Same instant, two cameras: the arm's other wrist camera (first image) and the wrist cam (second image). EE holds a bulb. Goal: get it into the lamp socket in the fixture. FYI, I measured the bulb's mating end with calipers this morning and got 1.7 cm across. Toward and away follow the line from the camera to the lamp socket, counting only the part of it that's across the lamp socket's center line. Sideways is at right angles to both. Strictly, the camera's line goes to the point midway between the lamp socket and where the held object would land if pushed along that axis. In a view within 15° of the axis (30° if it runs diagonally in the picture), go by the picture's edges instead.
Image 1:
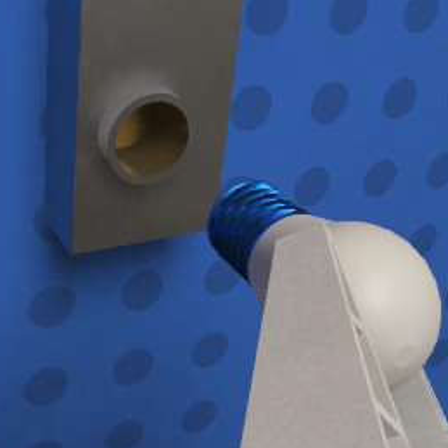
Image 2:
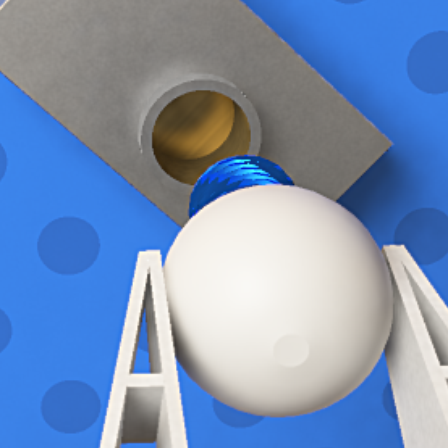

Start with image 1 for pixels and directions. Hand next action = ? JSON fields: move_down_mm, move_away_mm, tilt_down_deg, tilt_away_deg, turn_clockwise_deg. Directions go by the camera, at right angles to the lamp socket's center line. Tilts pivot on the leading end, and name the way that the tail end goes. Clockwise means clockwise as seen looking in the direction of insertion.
{"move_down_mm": 0.2, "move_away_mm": -0.5, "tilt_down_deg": 1, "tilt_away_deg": 5, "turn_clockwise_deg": 0}
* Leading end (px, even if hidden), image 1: (243, 218)
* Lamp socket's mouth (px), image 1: (152, 139)
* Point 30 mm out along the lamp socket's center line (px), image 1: (218, 198)
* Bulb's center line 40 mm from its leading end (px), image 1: (368, 325)
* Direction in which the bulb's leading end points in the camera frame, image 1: [-0.44, -0.38, 0.81]
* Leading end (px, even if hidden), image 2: (243, 205)
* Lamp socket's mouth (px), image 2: (201, 138)
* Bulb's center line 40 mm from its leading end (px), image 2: (279, 316)
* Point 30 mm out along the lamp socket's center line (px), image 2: (229, 189)
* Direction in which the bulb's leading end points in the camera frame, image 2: [0.03, -0.27, 0.96]
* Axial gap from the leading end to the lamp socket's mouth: 38.8 mm
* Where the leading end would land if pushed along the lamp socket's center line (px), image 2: (204, 136)
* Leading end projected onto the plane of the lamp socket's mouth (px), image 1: (155, 140)
